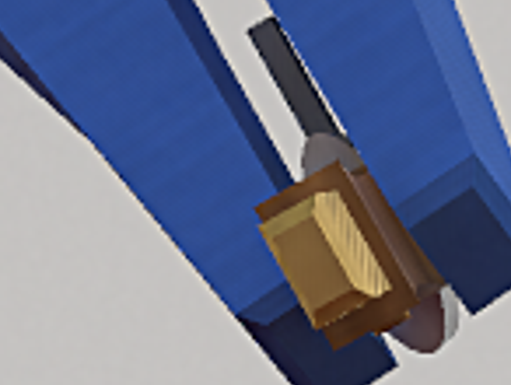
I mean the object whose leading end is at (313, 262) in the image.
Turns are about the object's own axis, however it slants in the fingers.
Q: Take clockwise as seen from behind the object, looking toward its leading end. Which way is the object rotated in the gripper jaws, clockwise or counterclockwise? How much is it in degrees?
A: 5° counterclockwise
